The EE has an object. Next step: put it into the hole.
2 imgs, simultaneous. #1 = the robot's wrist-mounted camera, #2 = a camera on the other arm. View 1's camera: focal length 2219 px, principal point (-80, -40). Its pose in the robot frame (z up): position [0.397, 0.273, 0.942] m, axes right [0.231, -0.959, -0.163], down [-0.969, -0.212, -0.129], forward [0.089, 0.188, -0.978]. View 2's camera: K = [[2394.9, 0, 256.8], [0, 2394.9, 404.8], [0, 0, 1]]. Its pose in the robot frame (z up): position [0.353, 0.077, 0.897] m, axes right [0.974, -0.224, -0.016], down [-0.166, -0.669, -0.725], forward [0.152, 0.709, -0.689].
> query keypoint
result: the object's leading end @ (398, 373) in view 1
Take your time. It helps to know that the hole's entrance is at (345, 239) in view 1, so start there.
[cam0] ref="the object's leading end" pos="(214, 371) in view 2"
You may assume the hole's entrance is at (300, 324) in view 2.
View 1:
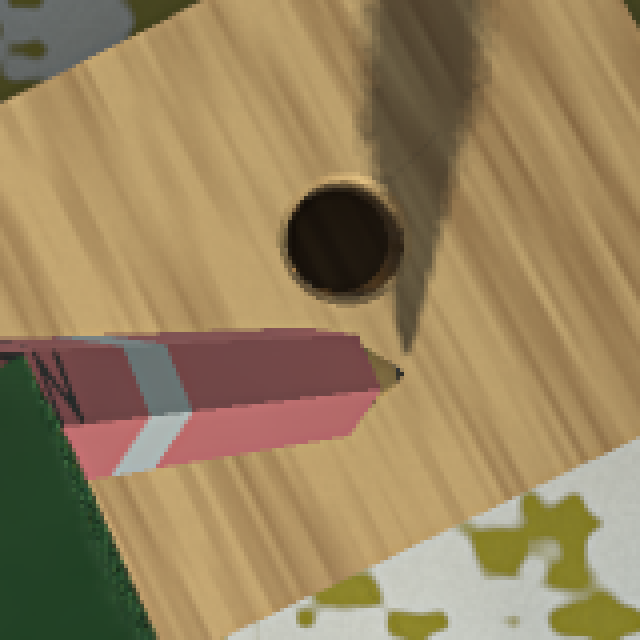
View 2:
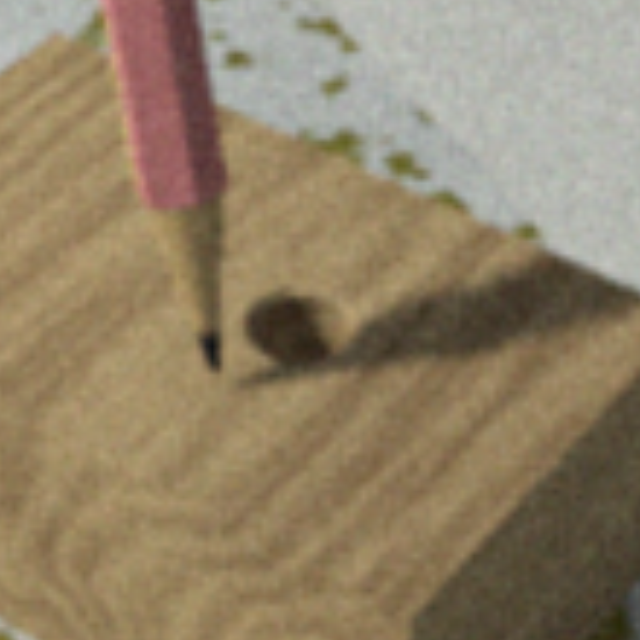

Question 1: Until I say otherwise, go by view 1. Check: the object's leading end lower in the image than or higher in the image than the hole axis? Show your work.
Leading end at (398, 373), hole at (345, 239)
Gap along the axis ≈ 2.1 mm
Pushed straight in, it lands at (397, 372)
Its miss has a component of 133.1 px toward the bottom of the picture
Scale that way ≈ 10.55 px/mm
Offset = 133.1 / 10.55 = 12.6 mm
Answer: lower

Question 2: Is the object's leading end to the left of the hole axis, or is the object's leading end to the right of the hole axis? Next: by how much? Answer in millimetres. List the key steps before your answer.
Leading end at (398, 373), hole at (345, 239)
Gap along the axis ≈ 2.1 mm
Pushed straight in, it lands at (397, 372)
Its miss has a component of 48.5 px to the right
Scale that way ≈ 10.62 px/mm
Offset = 48.5 / 10.62 = 4.6 mm
Answer: right, 4.6 mm

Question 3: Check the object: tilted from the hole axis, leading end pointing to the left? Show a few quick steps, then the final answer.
Leading end at (398, 373)
50 mm back along its center line: (194, 394)
If it were straight, that would be at (431, 410)
The difference has a component of 235.7 px to the left
At about 13.76 px/mm, that's 235.7 / 13.76 = 17.1 mm
Its back end leans asin(17.1 / 50) = 20° that way, so its leading end points to the right
Answer: no
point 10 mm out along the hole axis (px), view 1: (347, 238)
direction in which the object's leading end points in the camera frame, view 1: [0.49, 0.13, 0.86]
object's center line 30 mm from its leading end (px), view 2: (167, 104)
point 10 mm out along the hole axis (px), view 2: (300, 254)
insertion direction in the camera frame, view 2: [0.02, 0.72, 0.69]
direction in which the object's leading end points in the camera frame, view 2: [0.15, 0.90, 0.42]
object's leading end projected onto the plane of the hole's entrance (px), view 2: (215, 386)
